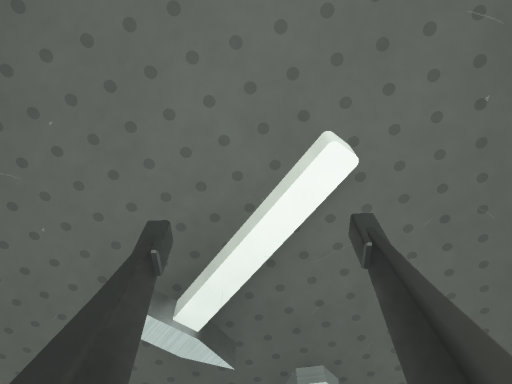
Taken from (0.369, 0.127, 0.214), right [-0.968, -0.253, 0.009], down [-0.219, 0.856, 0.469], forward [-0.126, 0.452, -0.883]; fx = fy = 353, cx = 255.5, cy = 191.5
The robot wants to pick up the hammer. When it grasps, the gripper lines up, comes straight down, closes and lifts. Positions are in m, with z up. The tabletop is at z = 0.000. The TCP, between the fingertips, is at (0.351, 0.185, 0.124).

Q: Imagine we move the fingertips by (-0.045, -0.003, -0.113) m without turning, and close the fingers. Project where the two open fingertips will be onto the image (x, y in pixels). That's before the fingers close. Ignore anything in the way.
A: (285, 136) and (375, 132)

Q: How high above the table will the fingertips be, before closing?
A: 0.011 m

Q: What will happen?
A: A finger catches its edge, and pushes it aside.

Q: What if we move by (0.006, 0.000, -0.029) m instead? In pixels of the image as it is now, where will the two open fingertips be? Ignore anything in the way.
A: (171, 183) and (315, 178)

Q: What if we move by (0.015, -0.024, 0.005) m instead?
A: (121, 154) and (332, 146)

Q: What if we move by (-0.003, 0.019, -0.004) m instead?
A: (175, 270) and (334, 265)

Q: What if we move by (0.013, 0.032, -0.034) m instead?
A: (147, 240) and (273, 236)
